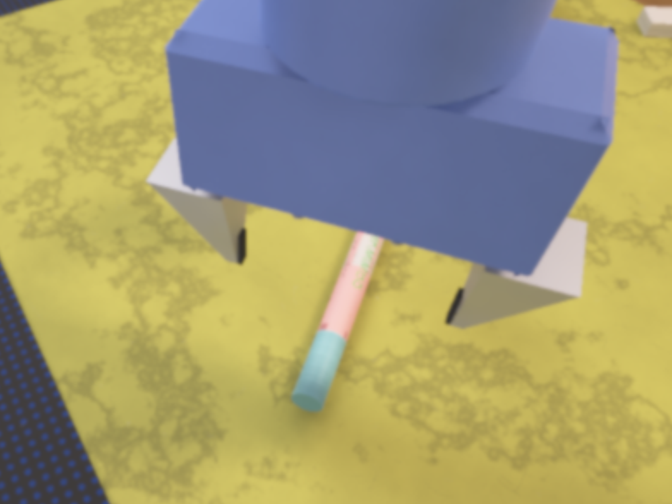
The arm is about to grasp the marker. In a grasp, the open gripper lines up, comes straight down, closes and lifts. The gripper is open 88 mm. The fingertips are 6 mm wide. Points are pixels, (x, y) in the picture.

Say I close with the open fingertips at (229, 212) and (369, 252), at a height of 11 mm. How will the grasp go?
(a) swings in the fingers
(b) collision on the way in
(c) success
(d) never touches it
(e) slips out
b
